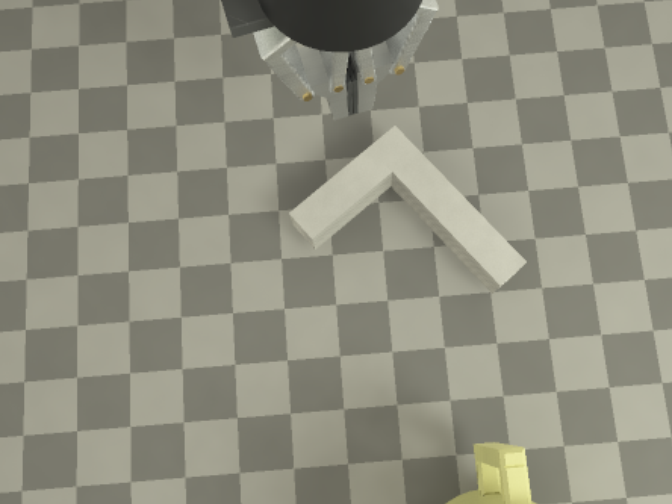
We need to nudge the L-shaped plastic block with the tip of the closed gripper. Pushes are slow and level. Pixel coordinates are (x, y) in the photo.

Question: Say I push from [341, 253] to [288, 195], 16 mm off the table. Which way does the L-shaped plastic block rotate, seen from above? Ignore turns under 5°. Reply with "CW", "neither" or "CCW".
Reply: CW
